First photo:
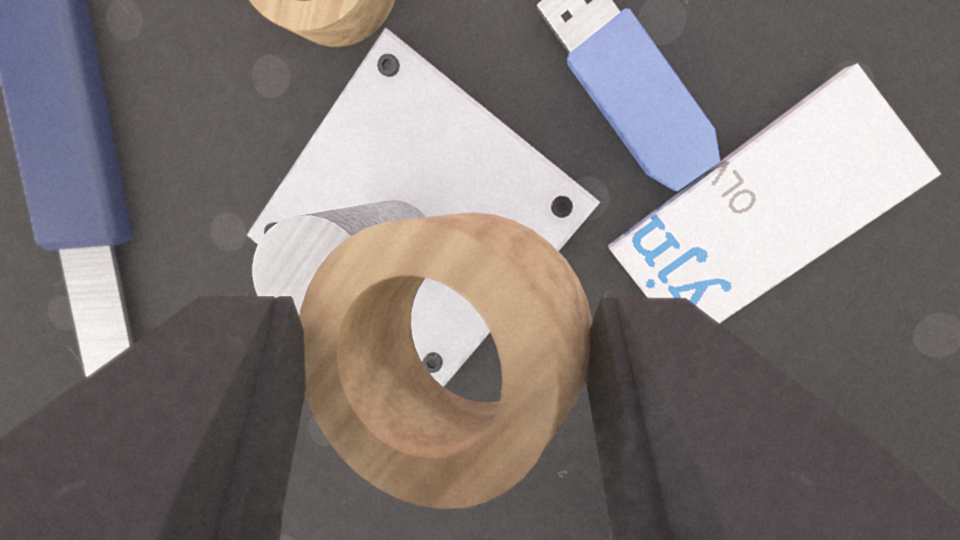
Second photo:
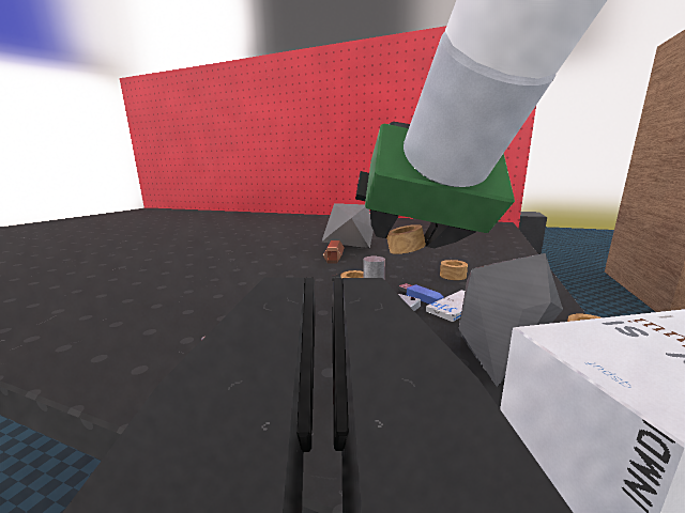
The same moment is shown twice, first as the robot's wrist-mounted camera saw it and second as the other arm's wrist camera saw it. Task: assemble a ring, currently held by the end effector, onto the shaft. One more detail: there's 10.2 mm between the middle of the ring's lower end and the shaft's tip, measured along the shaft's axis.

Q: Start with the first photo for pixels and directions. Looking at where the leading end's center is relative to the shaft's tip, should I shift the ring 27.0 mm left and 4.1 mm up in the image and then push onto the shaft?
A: No. Swing the ring's back end 14 degrees right, pivoting on its leading end. Then make that move, and push it straight on.
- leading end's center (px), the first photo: (476,330)
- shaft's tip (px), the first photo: (309,276)
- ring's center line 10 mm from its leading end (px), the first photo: (440,352)
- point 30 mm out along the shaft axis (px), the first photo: (168,334)
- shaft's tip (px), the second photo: (374,259)
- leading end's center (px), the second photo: (407,248)
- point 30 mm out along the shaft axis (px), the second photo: (374,224)
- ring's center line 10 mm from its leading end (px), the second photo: (405,236)
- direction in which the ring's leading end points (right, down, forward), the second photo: [0.25, 0.93, 0.26]
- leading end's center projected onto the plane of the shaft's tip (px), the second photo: (407,259)
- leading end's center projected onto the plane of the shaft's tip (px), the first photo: (488,310)

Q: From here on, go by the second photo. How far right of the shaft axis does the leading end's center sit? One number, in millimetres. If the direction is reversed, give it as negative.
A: 27.3
